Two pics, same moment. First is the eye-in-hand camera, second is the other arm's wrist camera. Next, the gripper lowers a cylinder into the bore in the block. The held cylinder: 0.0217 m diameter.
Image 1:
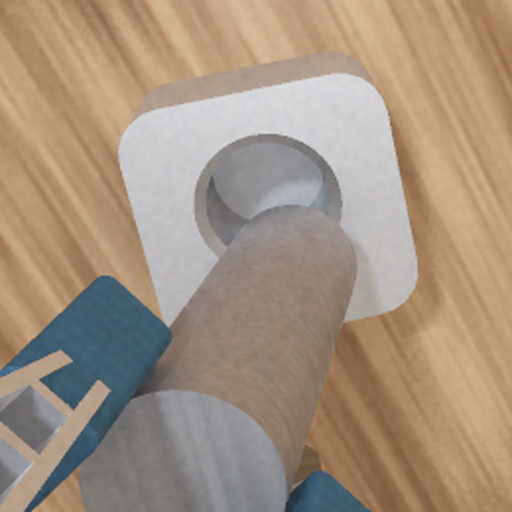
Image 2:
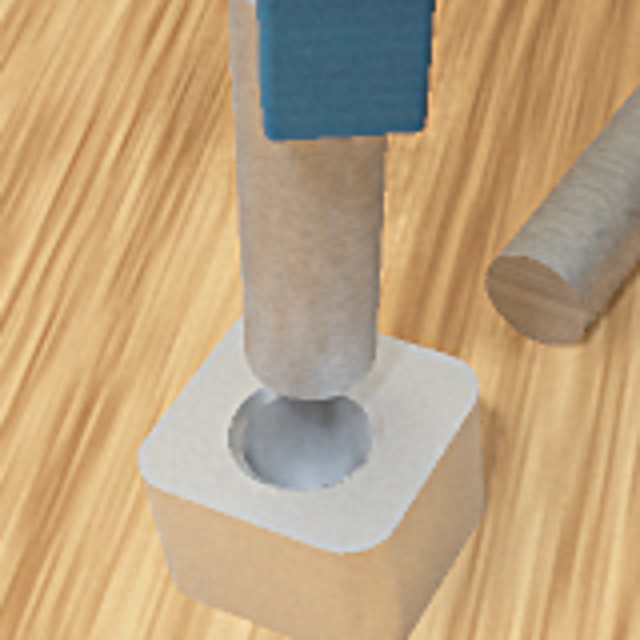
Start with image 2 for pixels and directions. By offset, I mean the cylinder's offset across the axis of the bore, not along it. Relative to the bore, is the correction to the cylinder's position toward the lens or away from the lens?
Toward the lens
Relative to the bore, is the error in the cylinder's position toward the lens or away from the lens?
Away from the lens
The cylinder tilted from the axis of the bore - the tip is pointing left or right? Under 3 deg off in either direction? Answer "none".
left
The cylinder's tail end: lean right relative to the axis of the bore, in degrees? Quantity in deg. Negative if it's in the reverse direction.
6
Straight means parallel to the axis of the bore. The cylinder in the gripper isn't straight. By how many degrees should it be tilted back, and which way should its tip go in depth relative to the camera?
8°, tip toward the camera
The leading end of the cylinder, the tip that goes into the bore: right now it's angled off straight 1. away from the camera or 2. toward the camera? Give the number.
1
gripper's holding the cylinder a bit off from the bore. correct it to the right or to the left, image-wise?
to the left
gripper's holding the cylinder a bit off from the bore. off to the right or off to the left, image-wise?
to the right
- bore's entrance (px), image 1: [268, 206]
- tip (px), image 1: [293, 266]
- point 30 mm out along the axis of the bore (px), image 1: [269, 256]
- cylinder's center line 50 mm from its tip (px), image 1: [238, 376]
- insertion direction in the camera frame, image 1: [-0.16, -0.30, 0.94]
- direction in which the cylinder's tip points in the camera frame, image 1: [0.00, -0.28, 0.96]
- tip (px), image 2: [310, 346]
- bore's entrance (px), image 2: [305, 430]
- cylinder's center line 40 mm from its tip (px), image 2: [311, 179]
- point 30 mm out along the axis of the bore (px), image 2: [283, 300]
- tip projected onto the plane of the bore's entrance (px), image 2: [318, 391]
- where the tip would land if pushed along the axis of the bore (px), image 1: [292, 247]
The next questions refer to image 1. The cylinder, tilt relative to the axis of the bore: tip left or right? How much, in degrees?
right, 9 deg
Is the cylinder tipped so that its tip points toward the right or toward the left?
Its tip points toward the right.
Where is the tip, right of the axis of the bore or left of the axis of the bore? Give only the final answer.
right
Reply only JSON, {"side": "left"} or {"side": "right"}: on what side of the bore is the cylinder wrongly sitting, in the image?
{"side": "right"}
